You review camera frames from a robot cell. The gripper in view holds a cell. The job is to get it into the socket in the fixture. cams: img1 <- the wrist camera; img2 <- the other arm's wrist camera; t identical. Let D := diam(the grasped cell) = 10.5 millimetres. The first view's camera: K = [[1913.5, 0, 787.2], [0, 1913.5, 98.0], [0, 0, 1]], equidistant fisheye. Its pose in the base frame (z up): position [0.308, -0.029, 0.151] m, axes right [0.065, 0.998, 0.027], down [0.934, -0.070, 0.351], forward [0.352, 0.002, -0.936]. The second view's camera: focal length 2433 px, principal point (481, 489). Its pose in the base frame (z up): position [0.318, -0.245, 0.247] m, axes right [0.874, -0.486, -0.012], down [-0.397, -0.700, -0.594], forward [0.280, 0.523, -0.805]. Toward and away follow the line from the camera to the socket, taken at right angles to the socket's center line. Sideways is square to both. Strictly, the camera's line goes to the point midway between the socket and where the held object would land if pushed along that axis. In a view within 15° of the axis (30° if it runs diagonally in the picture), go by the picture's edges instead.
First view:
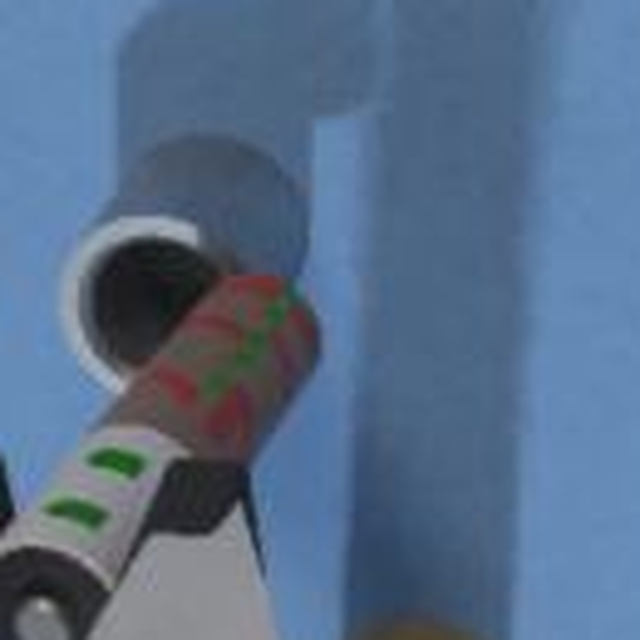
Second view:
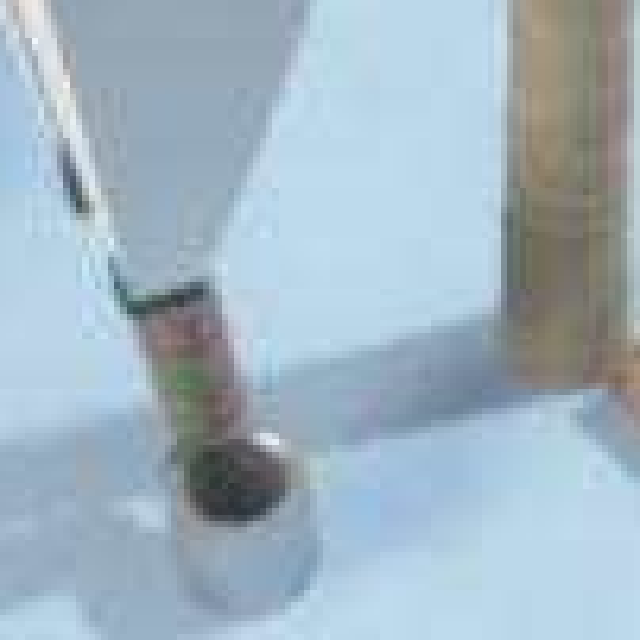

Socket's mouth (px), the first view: (161, 316)
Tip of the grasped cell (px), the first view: (260, 333)
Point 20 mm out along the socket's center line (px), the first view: (89, 442)
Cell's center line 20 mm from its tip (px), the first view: (178, 443)
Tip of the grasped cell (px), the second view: (204, 407)
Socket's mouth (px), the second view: (234, 476)
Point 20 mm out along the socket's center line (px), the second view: (217, 369)
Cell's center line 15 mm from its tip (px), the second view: (183, 336)
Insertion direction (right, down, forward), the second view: [0.01, 0.59, 0.80]
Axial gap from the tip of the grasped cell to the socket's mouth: 2.8 mm
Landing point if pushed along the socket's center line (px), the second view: (206, 422)
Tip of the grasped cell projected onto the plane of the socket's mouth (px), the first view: (268, 317)

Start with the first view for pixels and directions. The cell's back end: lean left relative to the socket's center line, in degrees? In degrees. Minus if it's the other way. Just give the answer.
6

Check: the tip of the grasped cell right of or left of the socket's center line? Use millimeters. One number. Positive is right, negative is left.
7.7

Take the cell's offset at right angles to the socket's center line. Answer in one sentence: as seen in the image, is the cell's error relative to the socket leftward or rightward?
Its error is rightward.

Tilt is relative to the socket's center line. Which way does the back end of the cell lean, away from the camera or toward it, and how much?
Toward the camera, 2 degrees.

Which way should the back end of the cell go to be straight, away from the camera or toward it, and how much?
Away from the camera, 2 degrees.
